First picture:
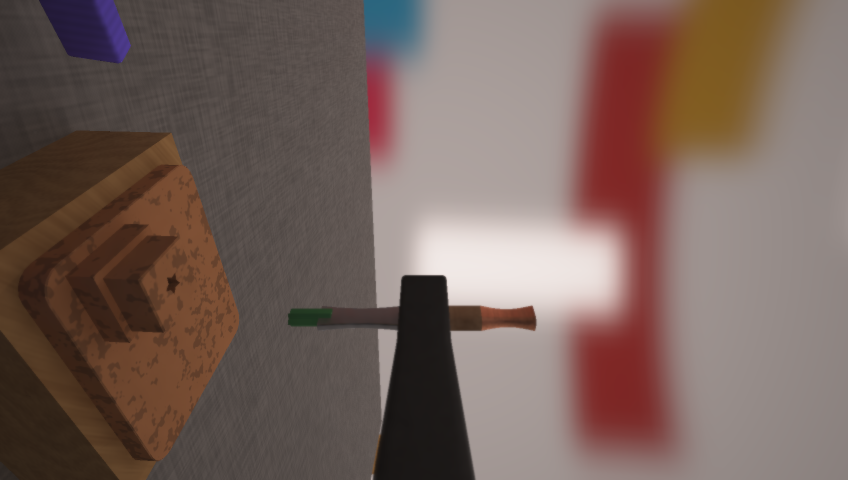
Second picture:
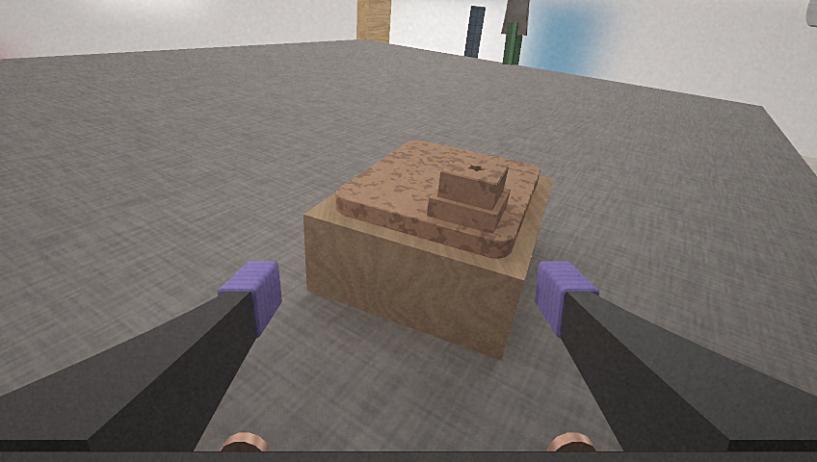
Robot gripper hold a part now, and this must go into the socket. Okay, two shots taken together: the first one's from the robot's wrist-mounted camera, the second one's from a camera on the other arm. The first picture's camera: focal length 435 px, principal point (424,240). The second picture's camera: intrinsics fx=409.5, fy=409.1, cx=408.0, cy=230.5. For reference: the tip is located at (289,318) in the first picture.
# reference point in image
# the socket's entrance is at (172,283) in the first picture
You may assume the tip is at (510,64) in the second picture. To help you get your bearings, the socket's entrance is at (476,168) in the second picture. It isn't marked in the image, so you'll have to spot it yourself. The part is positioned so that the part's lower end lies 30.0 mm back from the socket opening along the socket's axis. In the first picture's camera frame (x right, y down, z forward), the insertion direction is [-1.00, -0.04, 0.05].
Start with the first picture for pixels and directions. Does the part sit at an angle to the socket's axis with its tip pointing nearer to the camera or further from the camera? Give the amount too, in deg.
3 degrees nearer

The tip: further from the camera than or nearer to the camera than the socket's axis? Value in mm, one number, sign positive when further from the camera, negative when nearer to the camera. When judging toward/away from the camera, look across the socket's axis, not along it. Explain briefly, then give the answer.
The first picture: tip at (289,318), socket at (172,283)
The second picture: tip at (510,64), socket at (476,168)
Let g be the gap along the axis, d the offset away from the first picture's camera, and s the offset downward in the first picture
s ≈ 7.3 mm
In the first picture it looks 26.8 mm out along the axis: 0.84 g + 0.54 d - 0.02 s = 26.8
In the second picture it looks 4.2 mm across the axis (right is positive): -0.57 d + 0.82 s = 4.2
Solving: g = 30.1 mm, d = 3.1 mm
Answer: +3.1

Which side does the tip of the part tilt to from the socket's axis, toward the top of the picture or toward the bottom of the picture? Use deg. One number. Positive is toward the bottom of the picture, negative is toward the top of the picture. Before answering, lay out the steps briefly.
Tip at (289,318)
50 mm back along its center line: (486,318)
If it were straight, that would be at (487,327)
The difference has a component of 9.0 px toward the top of the picture
At about 4.04 px/mm, that's 9.0 / 4.04 = 2.2 mm
Its back end leans asin(2.2 / 50) = 3° that way, so its tip points toward the bottom of the picture
Answer: +3
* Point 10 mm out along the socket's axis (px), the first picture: (210,285)
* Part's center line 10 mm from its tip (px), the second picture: (515,25)
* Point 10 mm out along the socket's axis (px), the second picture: (481,136)
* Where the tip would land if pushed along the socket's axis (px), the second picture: (490,163)
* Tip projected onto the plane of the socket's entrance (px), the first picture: (176,312)

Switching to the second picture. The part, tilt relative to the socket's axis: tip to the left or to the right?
Right

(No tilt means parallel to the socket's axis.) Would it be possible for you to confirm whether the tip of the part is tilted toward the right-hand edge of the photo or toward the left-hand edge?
It is tilted toward the right-hand edge.
